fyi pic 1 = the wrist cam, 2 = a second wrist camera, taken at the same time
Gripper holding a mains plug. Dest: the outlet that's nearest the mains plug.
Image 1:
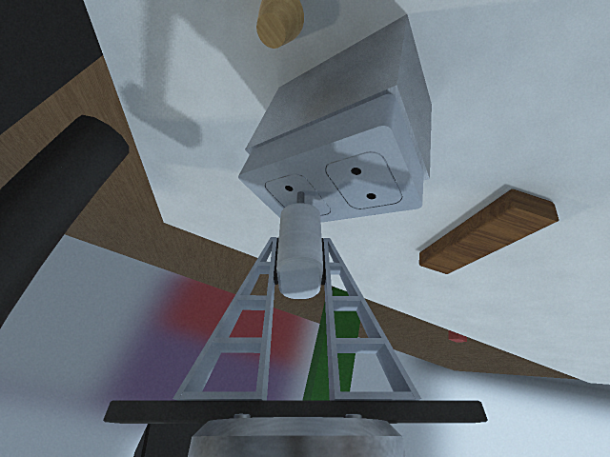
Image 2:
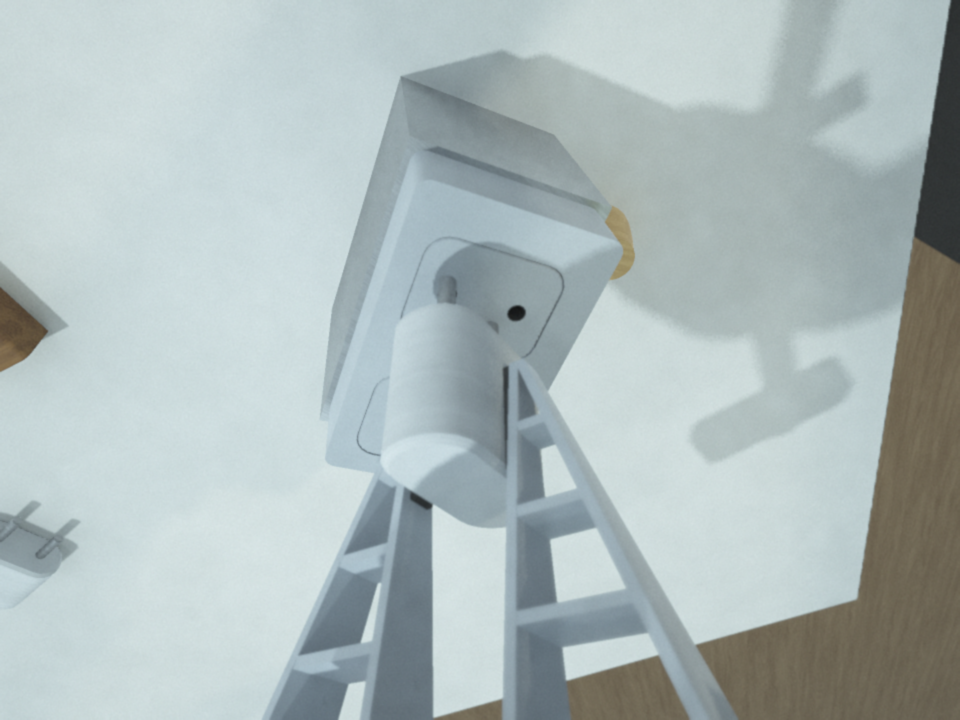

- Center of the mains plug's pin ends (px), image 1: (300, 205)
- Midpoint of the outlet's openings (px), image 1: (298, 198)
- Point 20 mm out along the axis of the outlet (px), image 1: (288, 226)
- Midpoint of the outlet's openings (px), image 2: (482, 303)
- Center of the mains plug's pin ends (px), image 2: (469, 303)
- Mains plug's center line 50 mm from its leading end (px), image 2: (467, 486)
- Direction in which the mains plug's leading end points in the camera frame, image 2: [0.00, -0.78, 0.63]
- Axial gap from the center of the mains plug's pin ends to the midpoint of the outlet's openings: 2 mm
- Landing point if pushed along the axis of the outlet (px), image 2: (468, 299)
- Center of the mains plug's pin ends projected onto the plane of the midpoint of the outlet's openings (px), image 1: (301, 202)
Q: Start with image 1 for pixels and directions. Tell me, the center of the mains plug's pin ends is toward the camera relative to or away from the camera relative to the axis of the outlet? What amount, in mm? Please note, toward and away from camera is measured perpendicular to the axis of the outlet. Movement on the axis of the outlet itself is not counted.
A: Away, 3 mm
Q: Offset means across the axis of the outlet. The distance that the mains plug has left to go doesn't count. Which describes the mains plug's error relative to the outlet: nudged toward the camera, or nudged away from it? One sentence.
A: It's nudged away from the camera.
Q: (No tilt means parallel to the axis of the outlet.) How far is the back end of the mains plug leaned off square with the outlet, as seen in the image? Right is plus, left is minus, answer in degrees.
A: 13°
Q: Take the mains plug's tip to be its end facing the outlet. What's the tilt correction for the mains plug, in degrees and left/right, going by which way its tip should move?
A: 13° right
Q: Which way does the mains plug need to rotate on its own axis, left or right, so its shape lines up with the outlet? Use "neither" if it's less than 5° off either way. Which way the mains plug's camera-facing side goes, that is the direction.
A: Left
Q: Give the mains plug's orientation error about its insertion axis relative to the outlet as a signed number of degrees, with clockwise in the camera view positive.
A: 34°
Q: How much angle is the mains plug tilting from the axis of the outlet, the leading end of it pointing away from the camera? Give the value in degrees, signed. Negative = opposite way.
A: +12
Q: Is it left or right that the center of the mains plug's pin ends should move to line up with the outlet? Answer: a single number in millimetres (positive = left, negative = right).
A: +3
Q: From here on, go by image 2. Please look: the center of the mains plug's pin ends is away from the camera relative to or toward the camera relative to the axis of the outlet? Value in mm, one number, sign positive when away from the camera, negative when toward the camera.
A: -2
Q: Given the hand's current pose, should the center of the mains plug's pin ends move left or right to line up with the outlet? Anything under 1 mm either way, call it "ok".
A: Right
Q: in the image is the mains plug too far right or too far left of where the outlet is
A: too far left
